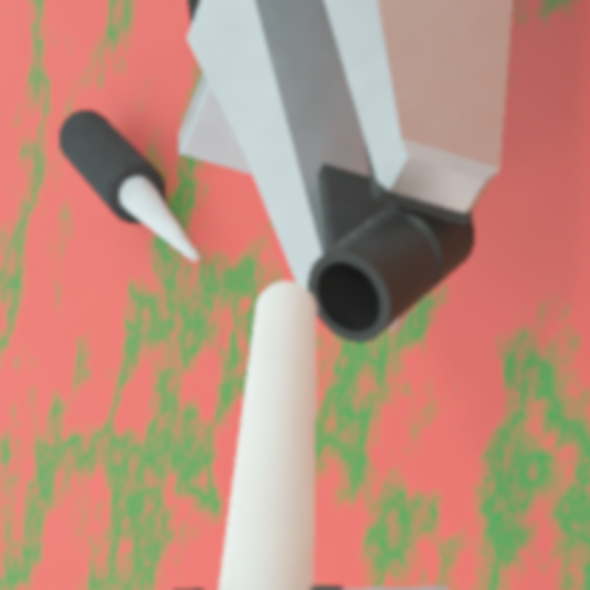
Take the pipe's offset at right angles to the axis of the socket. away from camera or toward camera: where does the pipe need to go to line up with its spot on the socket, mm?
away from camera, 3.1 mm
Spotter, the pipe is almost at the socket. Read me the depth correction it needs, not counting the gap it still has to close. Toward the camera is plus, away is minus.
-3.1 mm
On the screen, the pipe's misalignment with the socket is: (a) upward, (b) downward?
(a) upward
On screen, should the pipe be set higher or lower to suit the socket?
lower
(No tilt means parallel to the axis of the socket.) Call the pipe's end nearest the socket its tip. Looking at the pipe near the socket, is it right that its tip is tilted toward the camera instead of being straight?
No
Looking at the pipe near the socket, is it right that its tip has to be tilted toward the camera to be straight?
Yes
